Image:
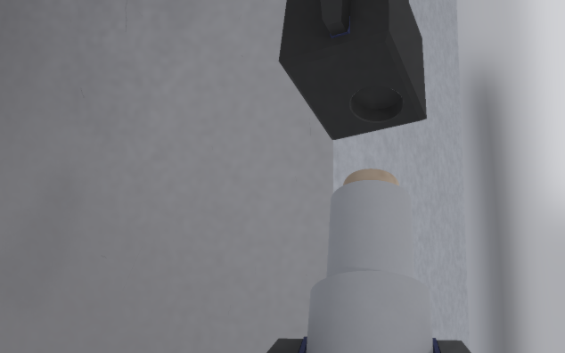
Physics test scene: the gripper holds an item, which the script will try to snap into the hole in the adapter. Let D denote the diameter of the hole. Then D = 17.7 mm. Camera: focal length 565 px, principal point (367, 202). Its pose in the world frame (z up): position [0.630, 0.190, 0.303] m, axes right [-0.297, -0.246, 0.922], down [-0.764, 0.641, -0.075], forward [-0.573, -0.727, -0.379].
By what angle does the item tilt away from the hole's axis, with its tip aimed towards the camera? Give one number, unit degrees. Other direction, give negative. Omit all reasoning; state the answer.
0

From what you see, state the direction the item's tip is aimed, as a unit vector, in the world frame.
[0.34, -0.93, -0.13]

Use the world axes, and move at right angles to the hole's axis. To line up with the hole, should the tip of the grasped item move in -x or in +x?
-x

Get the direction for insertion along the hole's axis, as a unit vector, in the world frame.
[0.34, -0.93, -0.13]

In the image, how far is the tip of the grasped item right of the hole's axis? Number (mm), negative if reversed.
-1.5

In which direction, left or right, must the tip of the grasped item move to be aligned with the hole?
Right

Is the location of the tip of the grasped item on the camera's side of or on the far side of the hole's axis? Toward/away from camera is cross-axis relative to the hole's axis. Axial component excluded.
Camera's side

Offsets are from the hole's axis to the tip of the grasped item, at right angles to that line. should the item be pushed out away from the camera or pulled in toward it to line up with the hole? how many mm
pushed out away from the camera, 14.0 mm

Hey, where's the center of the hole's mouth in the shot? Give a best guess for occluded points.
(376, 105)

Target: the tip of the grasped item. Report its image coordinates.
(371, 184)

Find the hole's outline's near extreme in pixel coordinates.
(377, 86)

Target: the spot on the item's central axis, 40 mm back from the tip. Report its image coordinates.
(369, 323)

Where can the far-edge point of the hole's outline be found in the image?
(376, 122)

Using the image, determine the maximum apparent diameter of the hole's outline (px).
52 px

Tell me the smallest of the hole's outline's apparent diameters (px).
35 px

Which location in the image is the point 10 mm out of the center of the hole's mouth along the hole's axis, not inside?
(376, 128)

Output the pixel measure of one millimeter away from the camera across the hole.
2.0

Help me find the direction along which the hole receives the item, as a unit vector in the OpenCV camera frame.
[0.01, -0.85, 0.53]

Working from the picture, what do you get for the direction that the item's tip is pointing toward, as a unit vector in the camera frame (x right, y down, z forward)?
[0.01, -0.85, 0.53]

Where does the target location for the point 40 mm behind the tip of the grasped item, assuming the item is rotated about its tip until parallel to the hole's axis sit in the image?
(369, 323)

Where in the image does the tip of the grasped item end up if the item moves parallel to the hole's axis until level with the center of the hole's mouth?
(372, 75)
